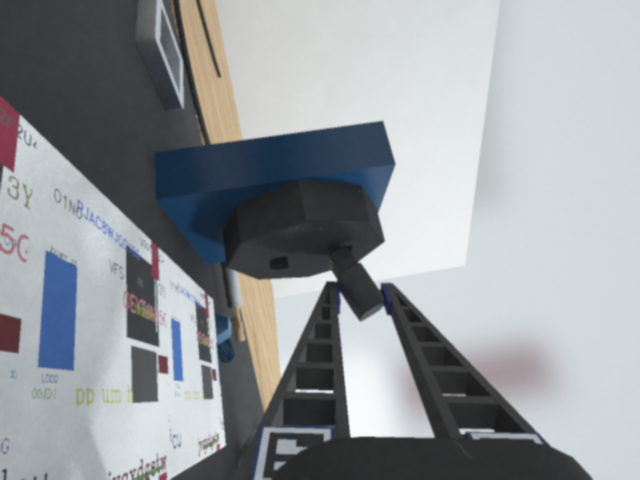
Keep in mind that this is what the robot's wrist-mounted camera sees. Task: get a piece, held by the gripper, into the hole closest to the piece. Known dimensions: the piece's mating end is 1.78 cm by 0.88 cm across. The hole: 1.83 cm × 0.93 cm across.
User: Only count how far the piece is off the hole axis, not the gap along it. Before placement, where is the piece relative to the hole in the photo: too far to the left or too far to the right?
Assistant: It's too far to the left.

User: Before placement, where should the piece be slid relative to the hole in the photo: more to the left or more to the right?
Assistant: It should be slid more to the right.

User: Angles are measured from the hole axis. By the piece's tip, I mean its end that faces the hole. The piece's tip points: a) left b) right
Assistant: a

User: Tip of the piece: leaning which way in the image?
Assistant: Left

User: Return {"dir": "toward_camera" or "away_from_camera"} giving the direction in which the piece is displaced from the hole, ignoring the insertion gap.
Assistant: {"dir": "toward_camera"}
